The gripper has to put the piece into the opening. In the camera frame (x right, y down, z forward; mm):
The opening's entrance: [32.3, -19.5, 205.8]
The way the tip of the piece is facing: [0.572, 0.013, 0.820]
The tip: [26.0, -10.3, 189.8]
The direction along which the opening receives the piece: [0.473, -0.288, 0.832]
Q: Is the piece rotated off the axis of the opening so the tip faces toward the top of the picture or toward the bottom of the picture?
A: down
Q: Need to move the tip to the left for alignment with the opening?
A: yes
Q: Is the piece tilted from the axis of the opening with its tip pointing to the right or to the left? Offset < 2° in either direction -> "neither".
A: right
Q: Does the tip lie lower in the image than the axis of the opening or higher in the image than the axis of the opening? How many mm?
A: lower, 3.4 mm
